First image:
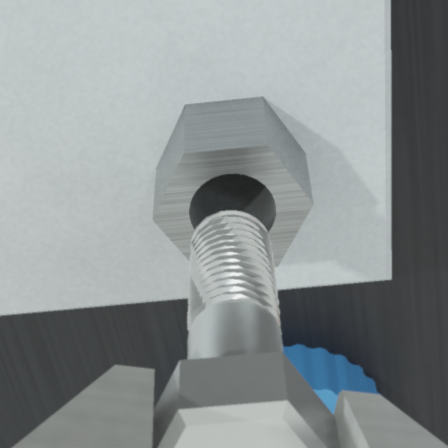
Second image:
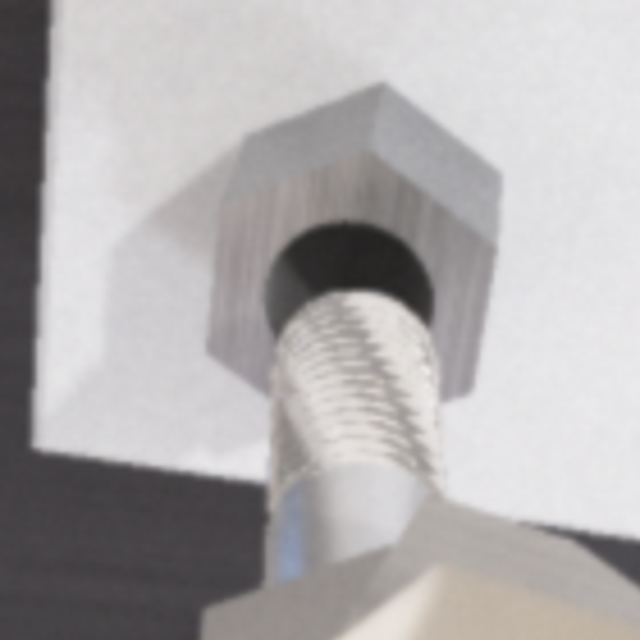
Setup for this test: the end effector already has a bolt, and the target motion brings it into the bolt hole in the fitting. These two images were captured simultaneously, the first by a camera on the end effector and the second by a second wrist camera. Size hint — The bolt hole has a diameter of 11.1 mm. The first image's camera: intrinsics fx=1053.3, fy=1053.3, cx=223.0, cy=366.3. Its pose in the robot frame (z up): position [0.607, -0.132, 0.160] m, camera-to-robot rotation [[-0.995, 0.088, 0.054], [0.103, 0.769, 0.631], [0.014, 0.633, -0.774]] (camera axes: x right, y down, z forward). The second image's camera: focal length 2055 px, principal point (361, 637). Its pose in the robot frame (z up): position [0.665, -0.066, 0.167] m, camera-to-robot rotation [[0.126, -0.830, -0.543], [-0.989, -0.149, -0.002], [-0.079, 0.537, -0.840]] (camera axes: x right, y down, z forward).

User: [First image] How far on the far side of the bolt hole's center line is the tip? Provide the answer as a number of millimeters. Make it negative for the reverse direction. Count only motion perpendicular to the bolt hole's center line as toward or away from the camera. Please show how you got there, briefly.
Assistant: The first image: tip at (230, 245), bolt hole at (232, 212)
The second image: tip at (354, 362), bolt hole at (348, 302)
Let g be the gap along the axis, d the offset away from the first image's camera, and s the offset to the right in the first image
s ≈ -0.4 mm
In the first image it looks 4.0 mm out along the axis: 0.51 g + 0.86 d = 4.0
In the second image it looks 1.1 mm across the axis (right is positive): -1.0 d = 1.1
Solving: g = 9.7 mm, d = -1.1 mm
=> -1.1

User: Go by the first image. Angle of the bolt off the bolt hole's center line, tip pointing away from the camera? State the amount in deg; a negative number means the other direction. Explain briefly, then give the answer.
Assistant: If it were straight, the bolt would be seen about 33° from end-on
It's seen about 27° from end-on
Its tail end leans 33 - 27 = 6° nearer to the camera, so its tip points further from the camera
=> 6
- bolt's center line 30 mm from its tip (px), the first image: (236, 389)
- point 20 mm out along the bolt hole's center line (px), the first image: (236, 304)
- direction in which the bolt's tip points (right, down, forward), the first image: [-0.01, -0.56, 0.83]
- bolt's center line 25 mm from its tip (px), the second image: (359, 582)
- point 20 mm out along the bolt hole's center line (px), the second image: (319, 443)
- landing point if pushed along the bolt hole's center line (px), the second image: (366, 300)
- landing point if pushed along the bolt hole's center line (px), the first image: (229, 205)

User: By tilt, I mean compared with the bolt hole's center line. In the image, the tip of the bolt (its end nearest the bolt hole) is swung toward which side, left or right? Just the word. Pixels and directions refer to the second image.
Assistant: left

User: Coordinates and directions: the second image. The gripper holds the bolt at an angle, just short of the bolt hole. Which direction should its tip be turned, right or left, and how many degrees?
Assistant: Right, 5 degrees
